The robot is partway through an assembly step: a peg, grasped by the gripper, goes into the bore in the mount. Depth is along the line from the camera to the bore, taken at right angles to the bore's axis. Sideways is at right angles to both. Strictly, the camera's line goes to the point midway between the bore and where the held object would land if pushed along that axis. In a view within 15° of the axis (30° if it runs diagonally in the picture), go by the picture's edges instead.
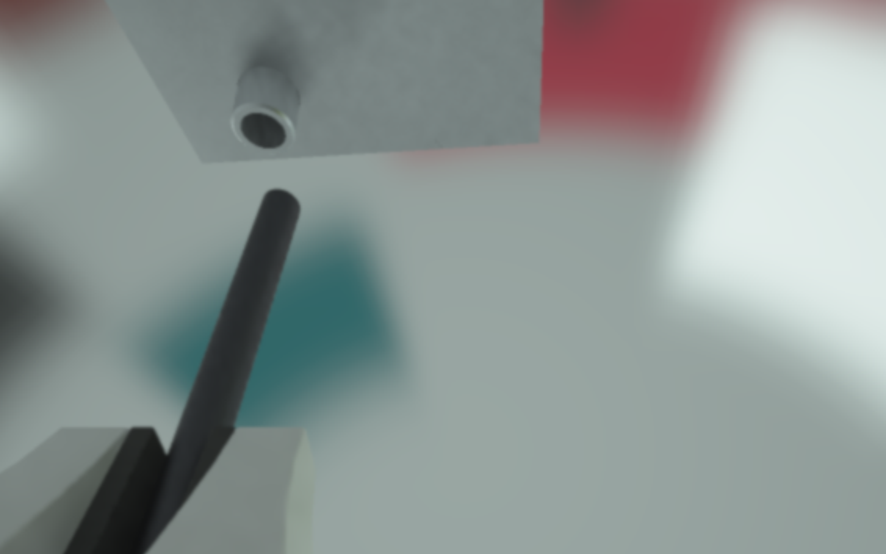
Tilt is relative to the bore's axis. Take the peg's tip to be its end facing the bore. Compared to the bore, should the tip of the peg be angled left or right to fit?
Left.

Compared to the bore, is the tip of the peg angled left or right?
Right.

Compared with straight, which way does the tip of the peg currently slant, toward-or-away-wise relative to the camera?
Away from the camera

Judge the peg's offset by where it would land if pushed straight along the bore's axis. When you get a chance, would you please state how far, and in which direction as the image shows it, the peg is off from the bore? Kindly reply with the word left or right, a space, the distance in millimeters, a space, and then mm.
right 4 mm

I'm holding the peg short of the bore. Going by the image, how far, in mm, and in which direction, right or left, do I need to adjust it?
4 mm, left
